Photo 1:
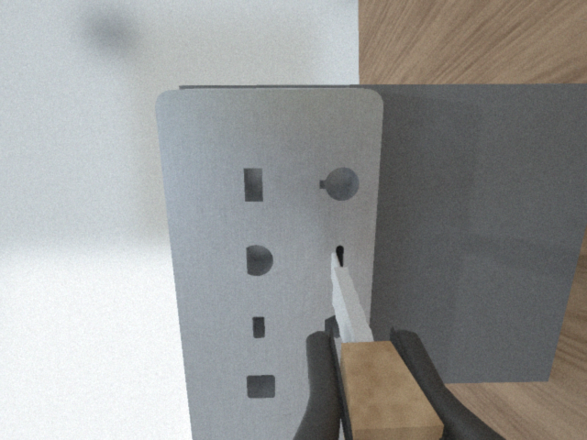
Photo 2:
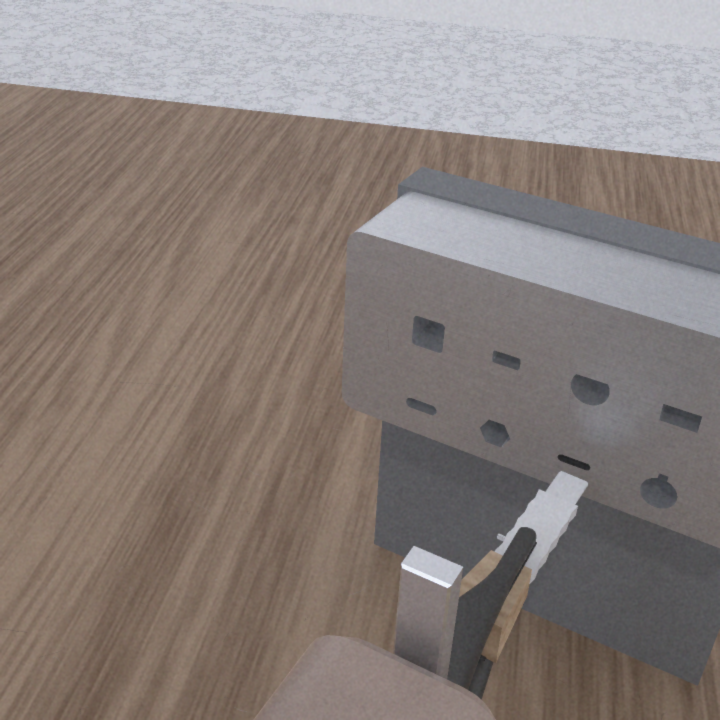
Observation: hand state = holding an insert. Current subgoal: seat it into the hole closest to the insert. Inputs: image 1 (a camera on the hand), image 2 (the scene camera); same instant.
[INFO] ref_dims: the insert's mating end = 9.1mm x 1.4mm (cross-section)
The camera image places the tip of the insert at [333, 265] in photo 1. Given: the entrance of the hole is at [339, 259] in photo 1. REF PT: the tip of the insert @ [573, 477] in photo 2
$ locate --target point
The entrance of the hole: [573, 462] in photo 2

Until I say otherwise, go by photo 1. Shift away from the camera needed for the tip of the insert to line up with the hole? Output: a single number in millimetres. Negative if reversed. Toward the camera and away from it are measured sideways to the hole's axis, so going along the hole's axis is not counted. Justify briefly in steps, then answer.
Photo 1: tip at [333, 265], hole at [339, 259]
Photo 2: tip at [573, 477], hole at [573, 462]
Let g be the gap along the axis, d the offset away from photo 1's camera, and s the offset to the right in photo 1
s ≈ -2.4 mm
In photo 1 it looks 1.0 mm out along the axis: 0.43 g + 0.9 d + 0.02 s = 1.0
In photo 2 it looks 3.9 mm out along the axis: 0.65 g + 0.38 d + 0.66 s = 3.9
Solving: g = 10.8 mm, d = -4.0 mm
Final answer: 4.0
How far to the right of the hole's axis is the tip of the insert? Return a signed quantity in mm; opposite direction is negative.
-2.4
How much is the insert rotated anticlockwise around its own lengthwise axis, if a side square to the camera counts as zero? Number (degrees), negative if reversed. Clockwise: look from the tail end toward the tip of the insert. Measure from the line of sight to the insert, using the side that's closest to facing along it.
-17
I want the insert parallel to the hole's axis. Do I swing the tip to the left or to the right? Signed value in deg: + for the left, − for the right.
-1
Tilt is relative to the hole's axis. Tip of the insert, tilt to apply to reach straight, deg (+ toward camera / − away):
-4°
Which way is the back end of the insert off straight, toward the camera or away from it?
Away from the camera, by 4°.
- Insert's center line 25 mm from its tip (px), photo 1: [348, 312]
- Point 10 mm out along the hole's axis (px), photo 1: [343, 272]
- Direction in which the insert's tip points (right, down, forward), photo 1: [-0.06, -0.38, 0.92]
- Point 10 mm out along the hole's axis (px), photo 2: [562, 481]
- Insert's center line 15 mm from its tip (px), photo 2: [553, 508]
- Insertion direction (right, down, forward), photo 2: [0.49, -0.47, 0.73]
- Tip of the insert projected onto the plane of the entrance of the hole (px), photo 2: [585, 457]
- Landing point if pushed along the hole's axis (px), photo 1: [329, 251]
